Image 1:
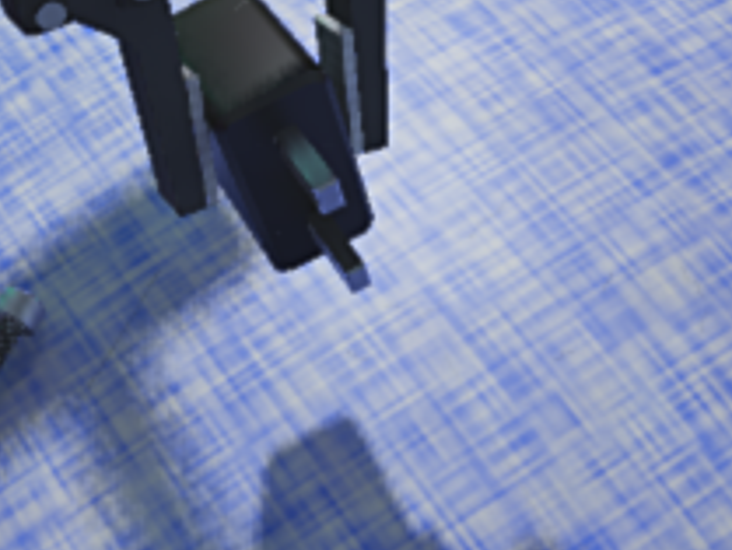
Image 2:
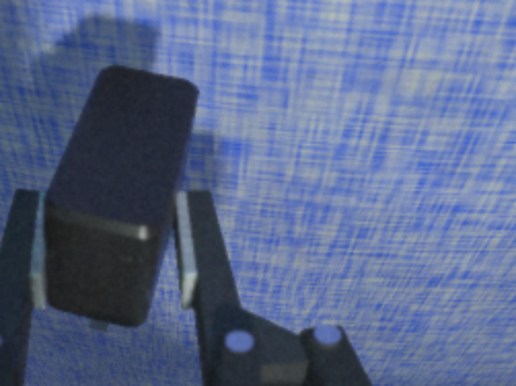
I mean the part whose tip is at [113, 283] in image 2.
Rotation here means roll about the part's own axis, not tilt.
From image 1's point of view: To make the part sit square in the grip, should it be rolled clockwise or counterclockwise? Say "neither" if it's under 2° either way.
Clockwise

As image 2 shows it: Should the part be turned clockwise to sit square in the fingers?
No

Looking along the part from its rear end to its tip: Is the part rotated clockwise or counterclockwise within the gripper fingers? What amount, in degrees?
15° clockwise

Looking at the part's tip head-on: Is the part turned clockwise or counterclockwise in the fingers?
Counterclockwise

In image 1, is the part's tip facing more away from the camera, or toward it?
Toward
